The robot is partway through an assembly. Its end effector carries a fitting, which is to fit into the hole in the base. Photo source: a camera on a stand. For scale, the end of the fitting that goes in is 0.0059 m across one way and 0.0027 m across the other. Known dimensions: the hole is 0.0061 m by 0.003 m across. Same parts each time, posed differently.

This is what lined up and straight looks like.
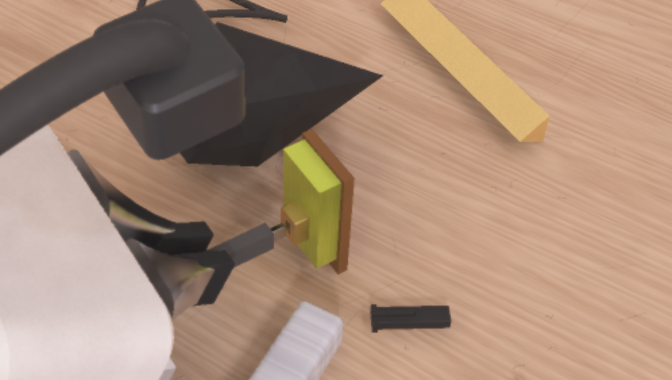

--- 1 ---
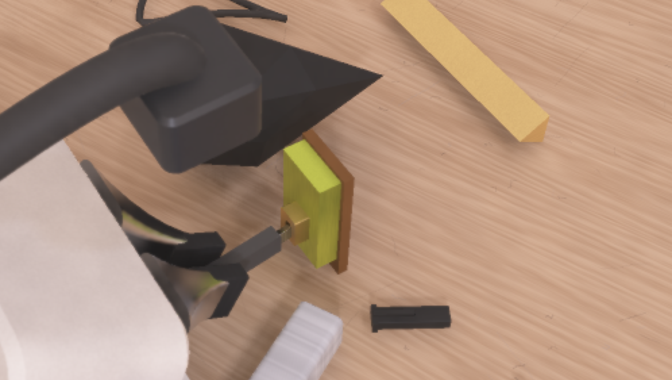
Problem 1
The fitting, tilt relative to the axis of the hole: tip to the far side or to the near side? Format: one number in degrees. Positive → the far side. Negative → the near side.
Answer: 4
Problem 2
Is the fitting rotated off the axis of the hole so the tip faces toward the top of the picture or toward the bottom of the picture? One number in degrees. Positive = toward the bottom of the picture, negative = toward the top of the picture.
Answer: -6
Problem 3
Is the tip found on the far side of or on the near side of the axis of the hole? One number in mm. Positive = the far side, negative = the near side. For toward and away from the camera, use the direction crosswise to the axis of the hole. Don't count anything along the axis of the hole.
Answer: -0.7
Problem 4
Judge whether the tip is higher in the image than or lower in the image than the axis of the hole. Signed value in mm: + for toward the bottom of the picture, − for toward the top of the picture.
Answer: 1.2
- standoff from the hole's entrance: 0.3 mm

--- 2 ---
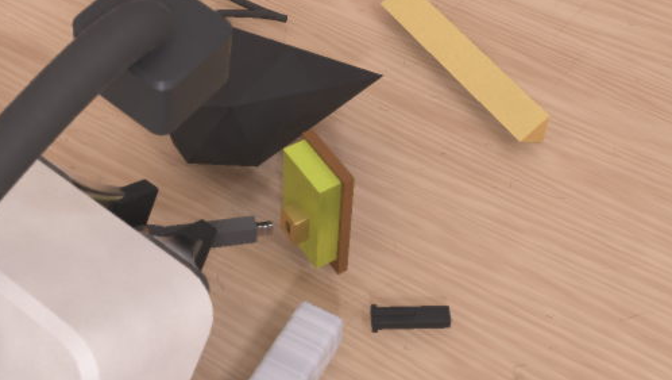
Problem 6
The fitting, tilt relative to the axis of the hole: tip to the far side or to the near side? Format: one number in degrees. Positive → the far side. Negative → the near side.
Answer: -12
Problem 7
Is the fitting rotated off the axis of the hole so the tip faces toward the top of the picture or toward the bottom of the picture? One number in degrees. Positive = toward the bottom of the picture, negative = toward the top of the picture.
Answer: 18
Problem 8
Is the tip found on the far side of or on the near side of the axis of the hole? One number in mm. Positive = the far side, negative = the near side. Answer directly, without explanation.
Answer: -3.8
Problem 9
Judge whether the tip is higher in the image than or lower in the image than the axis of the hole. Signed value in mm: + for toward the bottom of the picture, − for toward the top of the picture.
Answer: -2.3
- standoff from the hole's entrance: 6.5 mm
